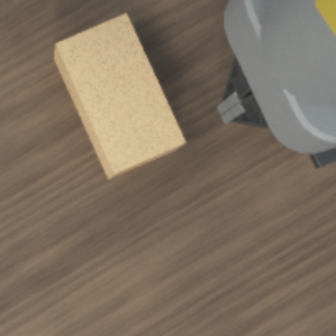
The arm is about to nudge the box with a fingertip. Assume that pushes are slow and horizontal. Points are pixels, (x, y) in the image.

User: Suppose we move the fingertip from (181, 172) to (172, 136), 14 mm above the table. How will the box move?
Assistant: It slides, and turns counterclockwise by about 10° (seen from above).
